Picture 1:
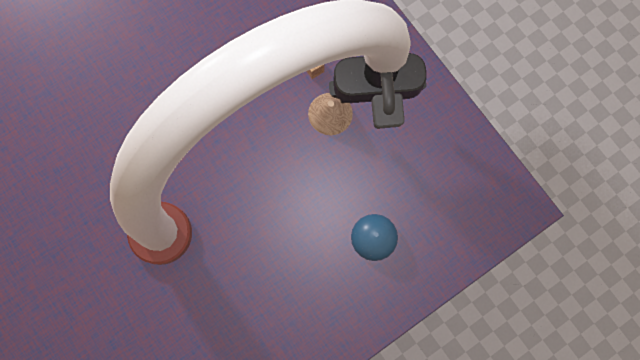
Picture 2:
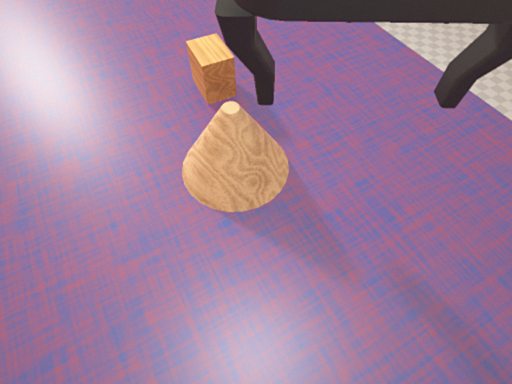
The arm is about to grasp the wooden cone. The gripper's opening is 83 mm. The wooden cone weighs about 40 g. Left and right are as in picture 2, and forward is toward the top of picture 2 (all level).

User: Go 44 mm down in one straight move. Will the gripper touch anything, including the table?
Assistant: Yes
